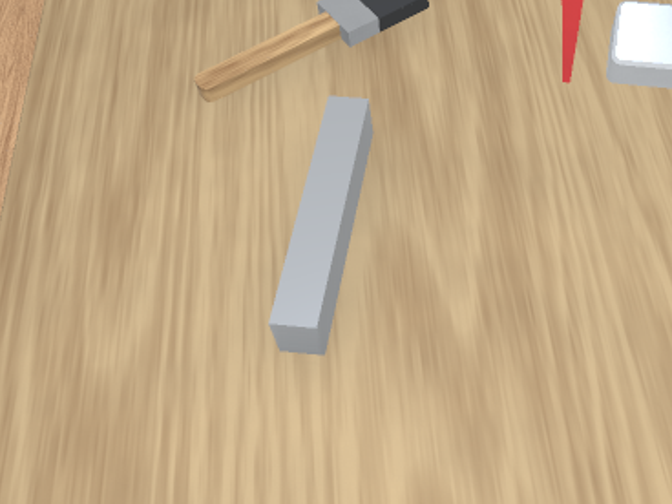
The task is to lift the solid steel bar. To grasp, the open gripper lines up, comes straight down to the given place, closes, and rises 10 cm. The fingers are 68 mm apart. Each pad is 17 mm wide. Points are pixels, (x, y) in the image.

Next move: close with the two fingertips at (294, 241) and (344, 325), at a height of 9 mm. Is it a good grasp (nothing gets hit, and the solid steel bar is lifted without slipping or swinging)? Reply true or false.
false
